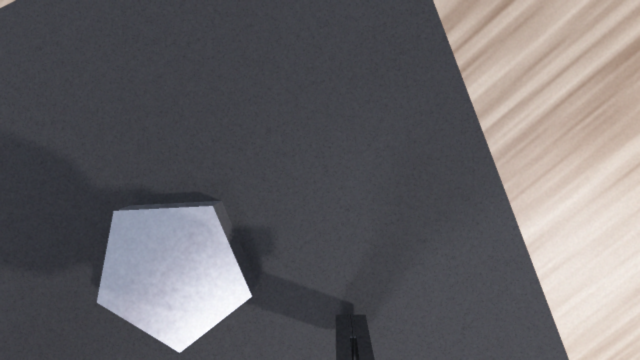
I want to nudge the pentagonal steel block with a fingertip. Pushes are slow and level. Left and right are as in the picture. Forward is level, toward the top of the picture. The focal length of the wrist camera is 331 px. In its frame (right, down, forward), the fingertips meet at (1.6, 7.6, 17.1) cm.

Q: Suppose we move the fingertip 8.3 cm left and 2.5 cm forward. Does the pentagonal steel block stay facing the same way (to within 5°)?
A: Yes

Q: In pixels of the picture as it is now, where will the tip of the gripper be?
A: (188, 278)
